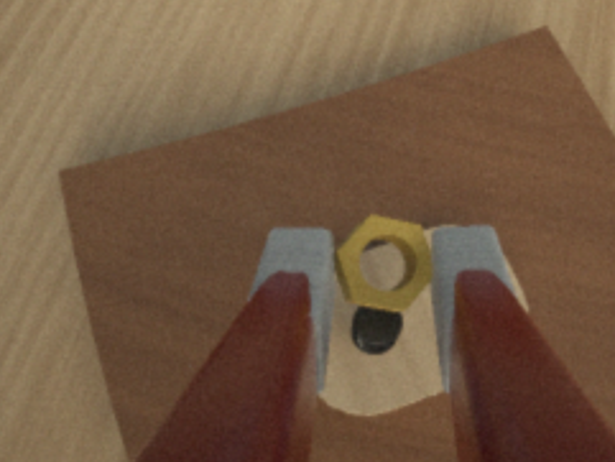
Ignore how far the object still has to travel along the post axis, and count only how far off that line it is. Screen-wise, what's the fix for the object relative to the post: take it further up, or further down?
Take it further down on the screen.

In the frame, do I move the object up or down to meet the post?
down

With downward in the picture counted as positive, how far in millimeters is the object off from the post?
-7.2 mm

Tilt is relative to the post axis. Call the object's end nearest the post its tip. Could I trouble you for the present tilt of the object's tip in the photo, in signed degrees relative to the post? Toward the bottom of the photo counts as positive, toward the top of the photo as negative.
-11°

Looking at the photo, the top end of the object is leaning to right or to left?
right

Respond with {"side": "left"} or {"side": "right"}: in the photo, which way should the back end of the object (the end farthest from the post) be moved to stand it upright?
{"side": "left"}

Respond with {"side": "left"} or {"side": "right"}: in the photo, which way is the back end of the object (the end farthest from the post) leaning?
{"side": "right"}
